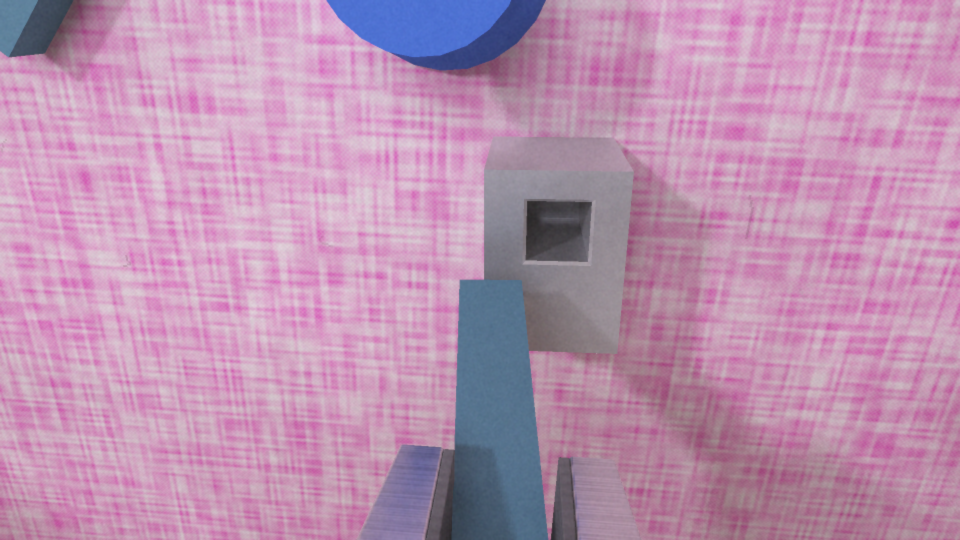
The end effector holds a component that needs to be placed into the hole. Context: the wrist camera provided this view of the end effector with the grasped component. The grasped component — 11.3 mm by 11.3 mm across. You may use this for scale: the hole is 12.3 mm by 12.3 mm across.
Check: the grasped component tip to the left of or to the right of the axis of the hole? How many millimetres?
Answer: 12.7 mm left
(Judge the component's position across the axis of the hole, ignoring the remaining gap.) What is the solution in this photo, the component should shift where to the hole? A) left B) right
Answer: B
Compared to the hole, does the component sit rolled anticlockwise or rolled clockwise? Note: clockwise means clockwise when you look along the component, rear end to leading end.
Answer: Clockwise
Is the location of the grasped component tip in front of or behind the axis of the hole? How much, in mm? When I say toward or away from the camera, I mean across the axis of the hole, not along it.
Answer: 10.9 mm behind
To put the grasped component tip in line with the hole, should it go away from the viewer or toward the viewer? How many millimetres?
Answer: 10.9 mm toward
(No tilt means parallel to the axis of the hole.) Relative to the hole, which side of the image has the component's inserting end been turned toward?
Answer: Left
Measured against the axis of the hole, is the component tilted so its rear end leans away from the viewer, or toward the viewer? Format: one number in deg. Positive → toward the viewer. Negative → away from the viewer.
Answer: -12
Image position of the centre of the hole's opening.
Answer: (558, 232)
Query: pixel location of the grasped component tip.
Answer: (489, 304)
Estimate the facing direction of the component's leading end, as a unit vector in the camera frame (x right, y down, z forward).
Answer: [-0.01, -0.58, 0.82]
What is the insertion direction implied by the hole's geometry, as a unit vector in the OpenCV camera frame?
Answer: [0.07, -0.39, 0.92]
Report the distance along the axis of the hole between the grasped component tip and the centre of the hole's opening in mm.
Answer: 10.1 mm
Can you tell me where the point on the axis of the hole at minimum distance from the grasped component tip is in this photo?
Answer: (560, 251)
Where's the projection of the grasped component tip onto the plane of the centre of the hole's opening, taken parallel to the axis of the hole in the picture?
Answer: (492, 282)
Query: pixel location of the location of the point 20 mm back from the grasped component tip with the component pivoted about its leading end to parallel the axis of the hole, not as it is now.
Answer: (482, 359)
